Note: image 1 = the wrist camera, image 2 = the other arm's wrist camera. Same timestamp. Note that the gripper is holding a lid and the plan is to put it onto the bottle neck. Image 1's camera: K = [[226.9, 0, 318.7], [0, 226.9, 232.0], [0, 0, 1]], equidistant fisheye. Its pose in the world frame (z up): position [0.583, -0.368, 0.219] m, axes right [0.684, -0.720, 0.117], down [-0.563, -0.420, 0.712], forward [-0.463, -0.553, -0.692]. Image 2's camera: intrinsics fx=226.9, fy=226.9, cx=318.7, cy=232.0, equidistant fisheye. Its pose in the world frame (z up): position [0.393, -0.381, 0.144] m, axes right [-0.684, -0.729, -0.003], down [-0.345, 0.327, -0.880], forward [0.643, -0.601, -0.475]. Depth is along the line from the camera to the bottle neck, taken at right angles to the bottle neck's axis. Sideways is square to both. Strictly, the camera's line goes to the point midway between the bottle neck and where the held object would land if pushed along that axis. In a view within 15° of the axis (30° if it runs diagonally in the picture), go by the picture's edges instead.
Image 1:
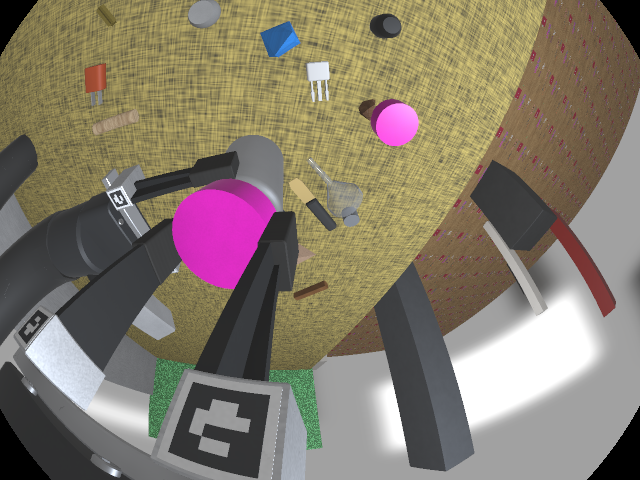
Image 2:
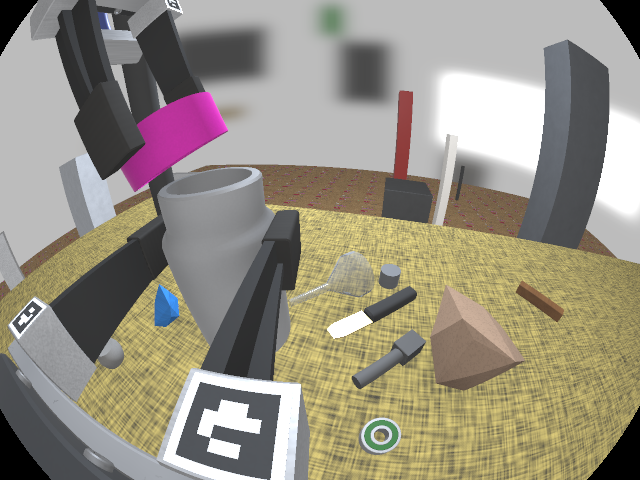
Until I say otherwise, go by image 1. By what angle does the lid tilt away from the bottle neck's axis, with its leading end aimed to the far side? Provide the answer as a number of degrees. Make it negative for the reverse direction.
15
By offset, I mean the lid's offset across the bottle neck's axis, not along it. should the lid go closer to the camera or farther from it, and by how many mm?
farther from the camera, 15.9 mm
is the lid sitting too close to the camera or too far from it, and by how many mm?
too close to the camera, 15.9 mm
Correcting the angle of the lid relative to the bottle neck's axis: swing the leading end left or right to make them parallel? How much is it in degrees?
Left, 14°
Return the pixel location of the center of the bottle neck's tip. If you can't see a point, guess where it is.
(237,235)
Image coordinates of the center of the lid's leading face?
(233,226)
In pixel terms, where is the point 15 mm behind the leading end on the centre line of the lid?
(222,239)
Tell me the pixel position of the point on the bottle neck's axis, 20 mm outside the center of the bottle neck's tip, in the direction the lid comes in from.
(232,261)
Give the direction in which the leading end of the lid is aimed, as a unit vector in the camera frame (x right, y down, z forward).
[0.01, -0.43, 0.90]
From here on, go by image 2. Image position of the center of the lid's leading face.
(180,159)
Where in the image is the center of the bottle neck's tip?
(208,179)
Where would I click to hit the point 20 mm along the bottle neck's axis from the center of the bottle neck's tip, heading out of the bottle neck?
(202,132)
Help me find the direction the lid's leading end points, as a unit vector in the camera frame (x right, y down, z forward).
[0.35, 0.77, 0.53]
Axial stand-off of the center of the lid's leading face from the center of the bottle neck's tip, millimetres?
9.7 mm
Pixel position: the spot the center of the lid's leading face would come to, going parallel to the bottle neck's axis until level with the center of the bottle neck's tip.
(184,179)
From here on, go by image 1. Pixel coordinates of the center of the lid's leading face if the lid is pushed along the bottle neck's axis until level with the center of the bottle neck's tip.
(235,214)
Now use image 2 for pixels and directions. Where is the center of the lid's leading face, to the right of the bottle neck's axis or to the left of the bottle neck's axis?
Left
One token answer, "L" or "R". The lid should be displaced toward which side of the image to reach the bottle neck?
R
